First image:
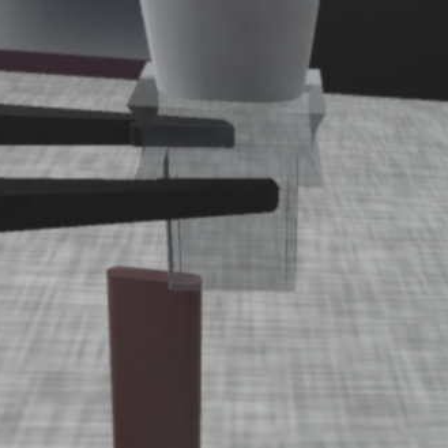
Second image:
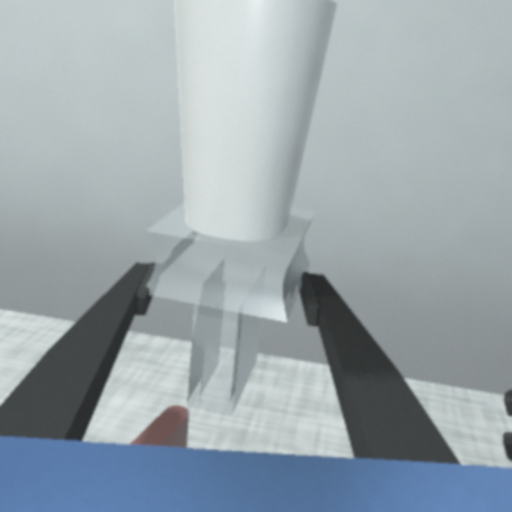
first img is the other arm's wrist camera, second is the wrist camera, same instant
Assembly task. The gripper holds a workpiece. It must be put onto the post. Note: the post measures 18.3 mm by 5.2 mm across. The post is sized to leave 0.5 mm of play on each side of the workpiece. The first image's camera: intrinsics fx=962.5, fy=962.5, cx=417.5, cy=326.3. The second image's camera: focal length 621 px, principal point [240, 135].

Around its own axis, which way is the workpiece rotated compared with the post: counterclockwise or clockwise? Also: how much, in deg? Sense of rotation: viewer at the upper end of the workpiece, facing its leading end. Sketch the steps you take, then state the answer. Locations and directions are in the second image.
Across its leading end, its midline runs from [202, 377] to [245, 387]
Matched to the post, that would run from [204, 375] to [244, 389]
So it's rolled about 9° counterclockwise
Final answer: counterclockwise, 9°

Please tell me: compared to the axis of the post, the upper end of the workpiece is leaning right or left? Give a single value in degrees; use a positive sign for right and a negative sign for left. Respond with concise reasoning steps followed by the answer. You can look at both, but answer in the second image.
Leading end at [224, 382]
50 mm back along its center line: [244, 154]
If it were straight, that would be at [240, 152]
The difference has a component of 3.6 px right
At about 4.93 px/mm, that's 3.6 / 4.93 = 0.7 mm
Its upper end leans asin(0.7 / 50) = 1° that way, so its leading end points left
Final answer: 1

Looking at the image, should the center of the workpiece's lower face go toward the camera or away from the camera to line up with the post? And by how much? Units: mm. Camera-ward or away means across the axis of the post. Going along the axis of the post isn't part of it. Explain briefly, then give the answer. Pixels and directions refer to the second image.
The second image: leading end at [224, 382], post at [160, 429]
The first image: leading end at [233, 280], post at [154, 275]
Let g be the gap along the axis, d the offset away from the second image's camera, and s the offset to the right in the second image
s ≈ 12.4 mm
In the second image it looks 9.2 mm out along the axis: 0.84 g + 0.54 d - 0.03 s = 9.2
In the first image it looks 14.2 mm across the axis (right is positive): 0.99 d + 0.17 s = 14.2
Solving: g = 3.5 mm, d = 12.2 mm
Final answer: toward, 12.2 mm

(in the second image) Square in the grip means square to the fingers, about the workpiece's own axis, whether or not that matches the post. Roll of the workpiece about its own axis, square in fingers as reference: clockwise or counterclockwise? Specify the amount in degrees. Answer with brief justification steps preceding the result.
Across its leading end, its midline runs from [202, 377] to [245, 387]
Square in the fingers, that would run from [201, 380] to [246, 384]
So it's rolled about 14° clockwise
Final answer: clockwise, 14°

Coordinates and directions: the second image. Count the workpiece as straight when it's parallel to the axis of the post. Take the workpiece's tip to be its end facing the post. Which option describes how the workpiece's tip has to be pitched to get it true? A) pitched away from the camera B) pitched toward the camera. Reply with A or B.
B

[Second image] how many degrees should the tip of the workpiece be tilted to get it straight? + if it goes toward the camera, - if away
+2°

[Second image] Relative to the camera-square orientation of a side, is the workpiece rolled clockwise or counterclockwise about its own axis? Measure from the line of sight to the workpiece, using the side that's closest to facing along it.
clockwise
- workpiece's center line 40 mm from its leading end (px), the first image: [231, 63]
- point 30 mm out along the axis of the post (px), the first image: [152, 121]
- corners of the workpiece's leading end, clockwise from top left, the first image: [173, 268], [294, 270], [295, 292], [168, 291]
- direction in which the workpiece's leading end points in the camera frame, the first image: [-0.08, 0.88, 0.47]
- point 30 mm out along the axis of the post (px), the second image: [168, 281]
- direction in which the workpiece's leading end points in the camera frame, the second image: [-0.09, 0.98, 0.17]
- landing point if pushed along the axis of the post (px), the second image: [222, 397]
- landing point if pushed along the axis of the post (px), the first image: [233, 297]
